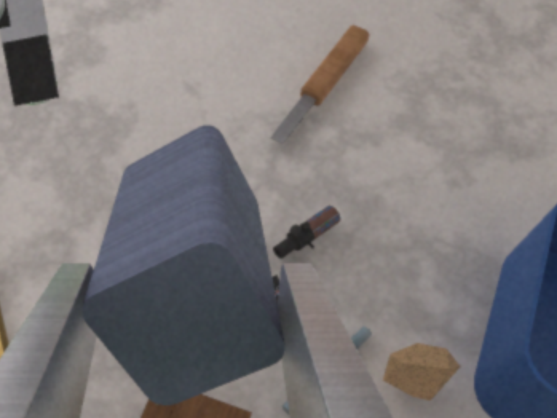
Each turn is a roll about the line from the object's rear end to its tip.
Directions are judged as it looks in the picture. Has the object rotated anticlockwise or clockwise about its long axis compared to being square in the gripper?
anticlockwise
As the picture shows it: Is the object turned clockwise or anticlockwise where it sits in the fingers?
anticlockwise
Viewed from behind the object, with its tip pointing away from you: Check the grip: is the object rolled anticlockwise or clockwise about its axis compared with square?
anticlockwise
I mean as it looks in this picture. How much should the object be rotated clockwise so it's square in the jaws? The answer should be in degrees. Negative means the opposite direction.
29
